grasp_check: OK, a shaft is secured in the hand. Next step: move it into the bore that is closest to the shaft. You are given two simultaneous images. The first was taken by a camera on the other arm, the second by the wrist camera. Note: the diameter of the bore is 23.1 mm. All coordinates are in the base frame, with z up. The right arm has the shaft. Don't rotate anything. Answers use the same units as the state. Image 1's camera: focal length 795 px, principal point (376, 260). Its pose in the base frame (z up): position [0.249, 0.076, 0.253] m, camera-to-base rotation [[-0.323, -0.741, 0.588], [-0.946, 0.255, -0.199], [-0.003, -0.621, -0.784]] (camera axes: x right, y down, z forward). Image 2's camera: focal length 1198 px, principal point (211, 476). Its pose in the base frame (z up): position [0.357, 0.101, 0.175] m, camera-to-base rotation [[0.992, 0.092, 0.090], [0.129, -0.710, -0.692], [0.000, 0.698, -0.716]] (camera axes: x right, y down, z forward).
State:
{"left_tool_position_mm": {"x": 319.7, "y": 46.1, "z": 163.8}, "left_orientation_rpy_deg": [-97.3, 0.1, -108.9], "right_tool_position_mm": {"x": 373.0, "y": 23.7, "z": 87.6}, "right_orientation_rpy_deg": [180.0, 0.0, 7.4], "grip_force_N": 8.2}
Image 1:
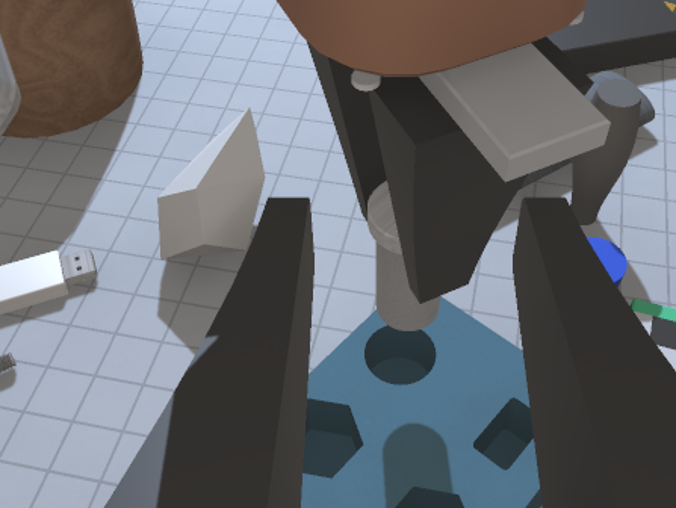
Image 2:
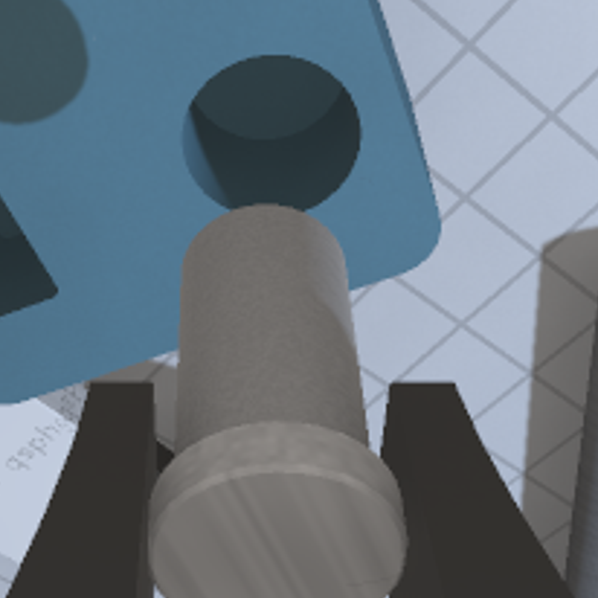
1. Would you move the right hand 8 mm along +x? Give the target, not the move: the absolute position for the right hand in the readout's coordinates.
{"x": 381.0, "y": 23.7, "z": 87.6}
